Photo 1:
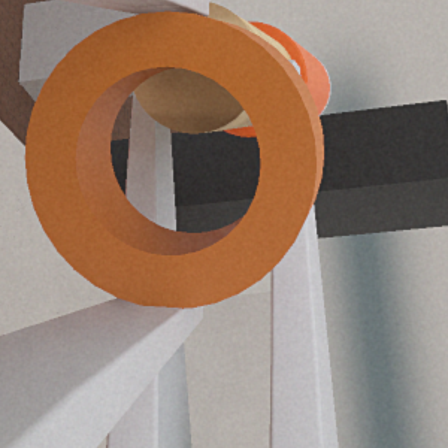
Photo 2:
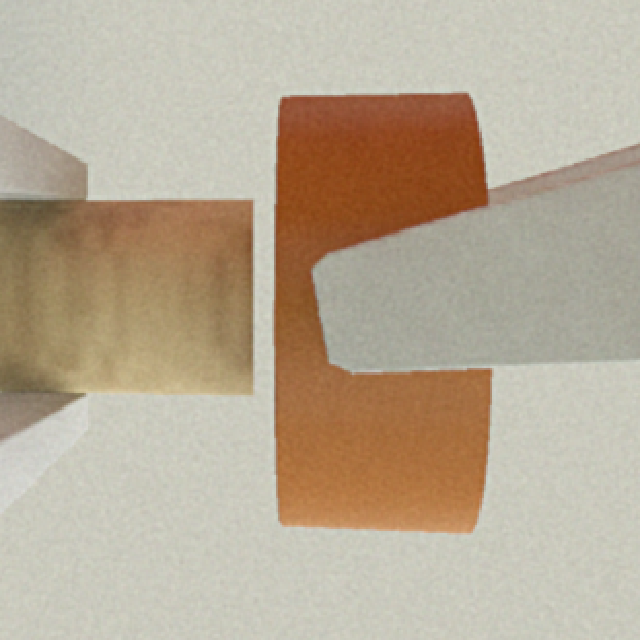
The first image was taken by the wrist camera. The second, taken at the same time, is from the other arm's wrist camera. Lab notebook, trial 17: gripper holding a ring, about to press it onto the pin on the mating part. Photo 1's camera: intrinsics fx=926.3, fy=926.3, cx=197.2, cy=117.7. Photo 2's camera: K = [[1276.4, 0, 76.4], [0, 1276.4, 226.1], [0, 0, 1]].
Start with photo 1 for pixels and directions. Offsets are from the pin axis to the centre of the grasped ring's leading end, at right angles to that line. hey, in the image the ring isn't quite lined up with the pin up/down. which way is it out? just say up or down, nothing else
down

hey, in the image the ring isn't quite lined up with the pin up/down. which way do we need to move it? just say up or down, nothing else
up

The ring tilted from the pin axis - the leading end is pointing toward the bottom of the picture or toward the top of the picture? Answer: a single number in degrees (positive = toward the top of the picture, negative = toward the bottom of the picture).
3

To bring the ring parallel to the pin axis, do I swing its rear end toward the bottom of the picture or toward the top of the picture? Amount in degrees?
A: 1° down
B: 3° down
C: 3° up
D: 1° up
C

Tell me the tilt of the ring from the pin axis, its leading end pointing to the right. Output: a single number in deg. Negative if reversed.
0

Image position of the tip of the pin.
[193, 66]

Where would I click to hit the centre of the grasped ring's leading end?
[191, 150]

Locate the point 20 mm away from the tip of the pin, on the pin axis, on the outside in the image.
[166, 60]

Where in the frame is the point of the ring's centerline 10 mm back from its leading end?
[178, 156]

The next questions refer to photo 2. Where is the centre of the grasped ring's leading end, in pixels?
[280, 308]

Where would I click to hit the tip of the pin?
[254, 297]

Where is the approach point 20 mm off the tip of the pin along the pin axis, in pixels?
[437, 298]

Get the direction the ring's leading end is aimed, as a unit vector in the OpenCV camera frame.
[-0.98, 0.00, 0.19]

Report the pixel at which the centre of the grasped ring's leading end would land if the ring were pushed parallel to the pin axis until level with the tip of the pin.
[254, 308]

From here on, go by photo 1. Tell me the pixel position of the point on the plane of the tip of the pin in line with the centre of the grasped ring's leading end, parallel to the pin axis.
[194, 149]

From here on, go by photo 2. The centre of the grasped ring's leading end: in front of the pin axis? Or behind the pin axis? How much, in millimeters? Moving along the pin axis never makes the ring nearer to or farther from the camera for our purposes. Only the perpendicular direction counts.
13.6 mm in front

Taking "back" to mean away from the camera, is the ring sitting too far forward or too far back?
too far forward
